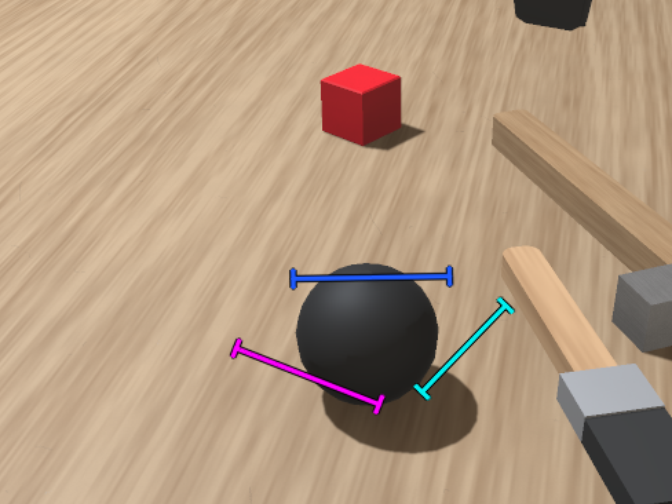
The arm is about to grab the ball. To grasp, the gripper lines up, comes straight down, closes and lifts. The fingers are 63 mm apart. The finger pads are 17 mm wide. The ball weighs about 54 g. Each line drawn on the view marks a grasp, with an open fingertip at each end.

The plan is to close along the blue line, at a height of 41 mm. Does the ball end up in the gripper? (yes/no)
no
